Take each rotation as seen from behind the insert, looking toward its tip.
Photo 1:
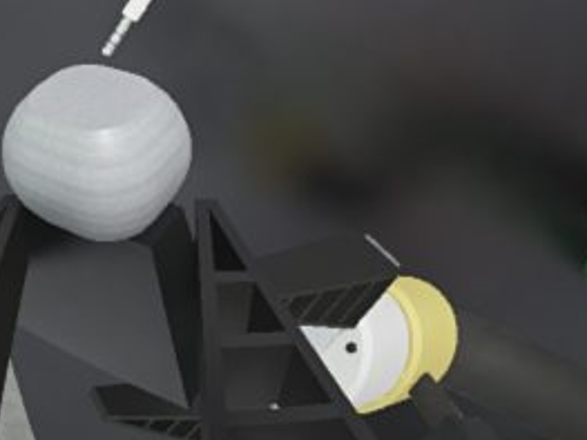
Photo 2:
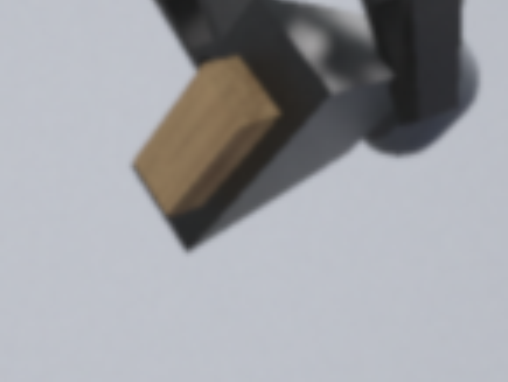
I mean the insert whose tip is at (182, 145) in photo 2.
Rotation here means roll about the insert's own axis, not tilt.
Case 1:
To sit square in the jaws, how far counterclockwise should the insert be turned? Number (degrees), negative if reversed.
28
